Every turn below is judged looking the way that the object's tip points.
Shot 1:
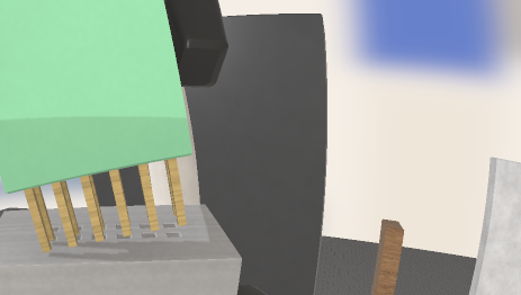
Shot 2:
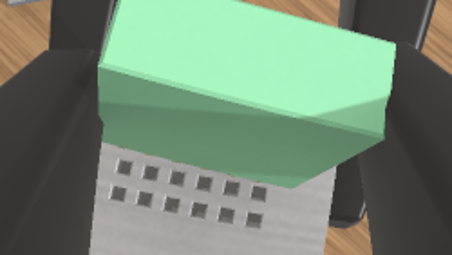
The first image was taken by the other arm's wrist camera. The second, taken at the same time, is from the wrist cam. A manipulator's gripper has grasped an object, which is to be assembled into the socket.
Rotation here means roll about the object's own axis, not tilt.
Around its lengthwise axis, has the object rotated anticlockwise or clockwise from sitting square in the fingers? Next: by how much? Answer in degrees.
Clockwise, 13 deg
